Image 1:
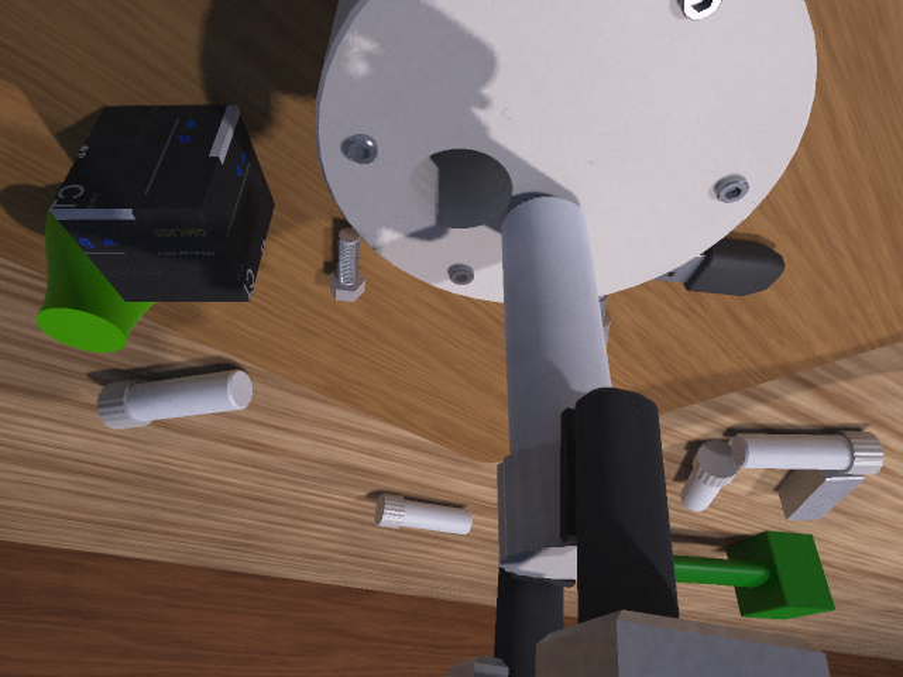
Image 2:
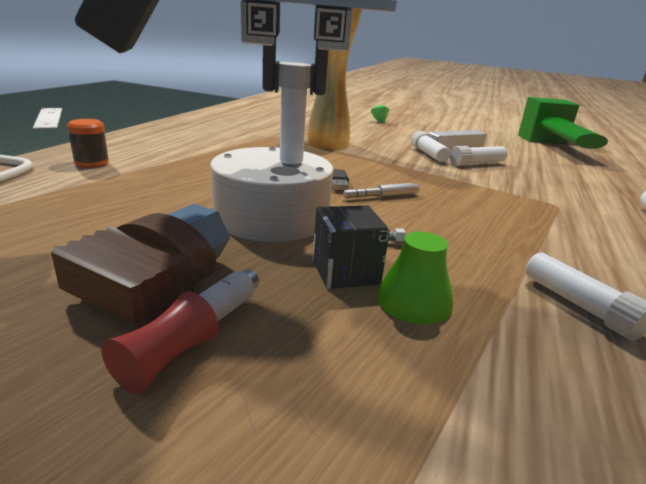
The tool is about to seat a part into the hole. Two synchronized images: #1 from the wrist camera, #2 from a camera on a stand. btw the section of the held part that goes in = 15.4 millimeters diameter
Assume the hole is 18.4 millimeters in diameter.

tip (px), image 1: x=543, y=224
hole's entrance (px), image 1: x=459, y=191
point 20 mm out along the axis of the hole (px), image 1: x=458, y=281
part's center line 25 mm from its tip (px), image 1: x=554, y=340
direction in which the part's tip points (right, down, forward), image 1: [0.02, -0.84, 0.54]
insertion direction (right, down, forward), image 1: [0.02, -0.84, 0.54]
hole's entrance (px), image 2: x=285, y=170
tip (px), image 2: x=291, y=161
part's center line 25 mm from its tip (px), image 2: x=292, y=121
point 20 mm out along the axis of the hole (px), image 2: x=286, y=138
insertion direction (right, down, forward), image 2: [-0.07, 0.89, 0.45]
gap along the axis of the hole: 0.2 cm
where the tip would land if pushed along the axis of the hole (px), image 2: x=291, y=163
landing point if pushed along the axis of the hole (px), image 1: x=542, y=218
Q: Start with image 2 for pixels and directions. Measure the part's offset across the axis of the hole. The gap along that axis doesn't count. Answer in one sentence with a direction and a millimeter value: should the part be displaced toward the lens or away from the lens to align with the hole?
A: It should be displaced 16 mm toward the lens.
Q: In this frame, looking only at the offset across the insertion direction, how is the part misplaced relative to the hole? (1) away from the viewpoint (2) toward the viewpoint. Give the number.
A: 1
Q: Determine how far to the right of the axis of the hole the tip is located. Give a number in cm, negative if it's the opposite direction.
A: +0.3
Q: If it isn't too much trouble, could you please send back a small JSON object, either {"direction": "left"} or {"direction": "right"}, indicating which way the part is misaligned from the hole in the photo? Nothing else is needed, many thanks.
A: {"direction": "right"}
